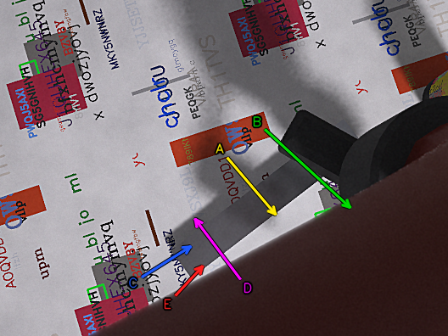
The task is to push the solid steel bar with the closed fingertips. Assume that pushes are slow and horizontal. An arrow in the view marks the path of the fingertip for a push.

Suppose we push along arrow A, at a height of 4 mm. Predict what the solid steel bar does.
It slides, and turns counterclockwise by about 20° (seen from above).
